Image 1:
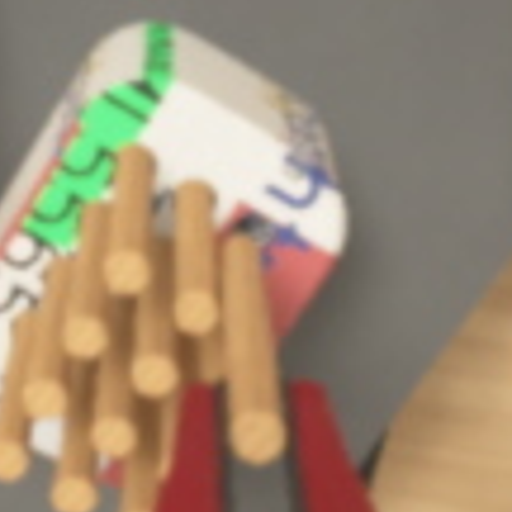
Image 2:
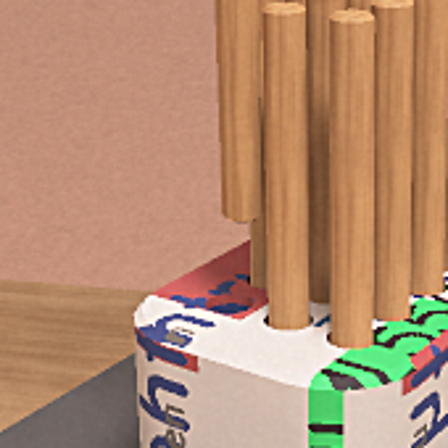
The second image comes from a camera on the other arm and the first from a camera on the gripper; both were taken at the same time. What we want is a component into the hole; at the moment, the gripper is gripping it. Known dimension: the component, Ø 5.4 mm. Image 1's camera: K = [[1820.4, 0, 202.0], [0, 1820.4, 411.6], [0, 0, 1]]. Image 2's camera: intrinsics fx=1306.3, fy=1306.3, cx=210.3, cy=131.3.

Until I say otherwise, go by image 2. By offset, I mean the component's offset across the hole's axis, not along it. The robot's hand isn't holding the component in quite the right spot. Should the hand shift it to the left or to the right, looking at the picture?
It should shift it to the left.
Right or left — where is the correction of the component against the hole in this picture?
Left
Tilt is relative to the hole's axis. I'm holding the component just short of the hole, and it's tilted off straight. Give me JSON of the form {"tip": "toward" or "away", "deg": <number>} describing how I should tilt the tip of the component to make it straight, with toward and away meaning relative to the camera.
{"tip": "toward", "deg": 6.3}
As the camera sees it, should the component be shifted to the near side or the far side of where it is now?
the far side
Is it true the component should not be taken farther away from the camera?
No
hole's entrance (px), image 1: x=252, y=234
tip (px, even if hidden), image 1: x=240, y=254
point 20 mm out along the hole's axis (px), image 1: x=258, y=286
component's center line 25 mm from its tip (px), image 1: x=245, y=304
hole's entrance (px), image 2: x=229, y=303
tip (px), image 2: x=242, y=214
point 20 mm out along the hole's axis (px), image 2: x=225, y=163
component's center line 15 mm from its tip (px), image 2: x=239, y=109
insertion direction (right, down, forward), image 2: [0.03, 0.96, 0.29]
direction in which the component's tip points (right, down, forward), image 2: [0.03, 0.92, 0.39]
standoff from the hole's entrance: 14 mm
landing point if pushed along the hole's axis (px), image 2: x=244, y=310
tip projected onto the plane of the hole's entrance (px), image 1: x=237, y=219
